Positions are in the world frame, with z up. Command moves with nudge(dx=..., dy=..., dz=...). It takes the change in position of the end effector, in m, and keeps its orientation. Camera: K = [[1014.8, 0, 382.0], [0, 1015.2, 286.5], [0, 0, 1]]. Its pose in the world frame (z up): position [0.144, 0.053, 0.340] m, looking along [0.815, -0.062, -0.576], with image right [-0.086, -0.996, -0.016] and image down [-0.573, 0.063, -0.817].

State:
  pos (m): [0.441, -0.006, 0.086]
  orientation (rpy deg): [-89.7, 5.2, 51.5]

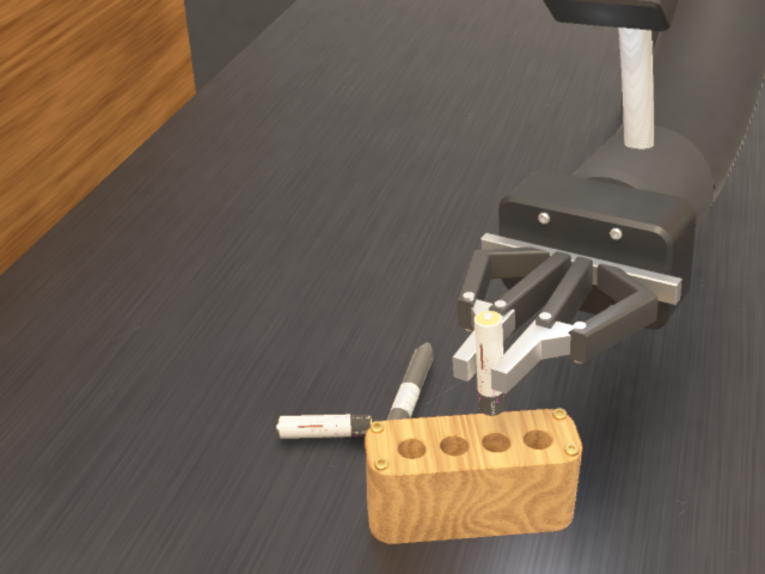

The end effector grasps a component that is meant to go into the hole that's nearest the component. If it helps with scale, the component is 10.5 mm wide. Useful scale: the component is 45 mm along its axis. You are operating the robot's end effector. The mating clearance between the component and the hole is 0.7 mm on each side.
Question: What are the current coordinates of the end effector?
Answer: [0.441, -0.006, 0.086]
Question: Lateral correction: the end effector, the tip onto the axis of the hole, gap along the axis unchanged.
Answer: nudge(dx=0.003, dy=-0.003, dz=0.000)
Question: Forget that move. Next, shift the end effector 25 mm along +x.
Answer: nudge(dx=0.025, dy=0.000, dz=0.000)
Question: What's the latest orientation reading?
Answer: [-89.7, 5.2, 51.5]
